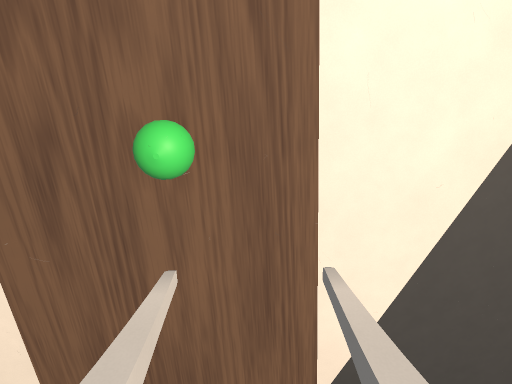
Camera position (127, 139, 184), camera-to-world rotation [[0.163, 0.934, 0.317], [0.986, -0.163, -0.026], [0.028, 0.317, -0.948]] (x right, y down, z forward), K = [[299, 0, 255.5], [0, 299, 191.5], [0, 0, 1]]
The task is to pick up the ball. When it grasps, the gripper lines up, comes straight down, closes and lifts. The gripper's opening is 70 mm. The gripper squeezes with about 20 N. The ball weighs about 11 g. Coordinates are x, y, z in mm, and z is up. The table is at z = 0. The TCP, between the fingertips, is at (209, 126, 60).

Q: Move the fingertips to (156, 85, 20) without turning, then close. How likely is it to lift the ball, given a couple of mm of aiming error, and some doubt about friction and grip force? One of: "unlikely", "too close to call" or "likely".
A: too close to call
